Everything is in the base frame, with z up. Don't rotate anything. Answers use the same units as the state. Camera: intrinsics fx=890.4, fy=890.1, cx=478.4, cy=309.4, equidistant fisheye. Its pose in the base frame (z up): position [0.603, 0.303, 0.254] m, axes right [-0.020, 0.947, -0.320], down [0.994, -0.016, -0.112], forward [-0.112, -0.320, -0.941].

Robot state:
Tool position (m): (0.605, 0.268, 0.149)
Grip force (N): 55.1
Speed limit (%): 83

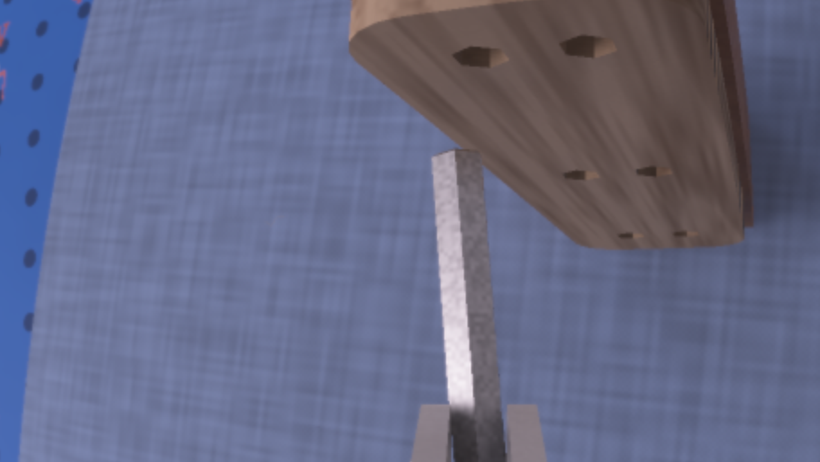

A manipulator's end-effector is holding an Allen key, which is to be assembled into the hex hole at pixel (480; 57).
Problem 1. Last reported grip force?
55.1 N
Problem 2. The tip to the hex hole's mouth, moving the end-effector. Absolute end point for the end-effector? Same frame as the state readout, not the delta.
(0.594, 0.273, 0.154)
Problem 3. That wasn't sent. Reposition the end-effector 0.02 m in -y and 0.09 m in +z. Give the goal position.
(0.605, 0.248, 0.239)
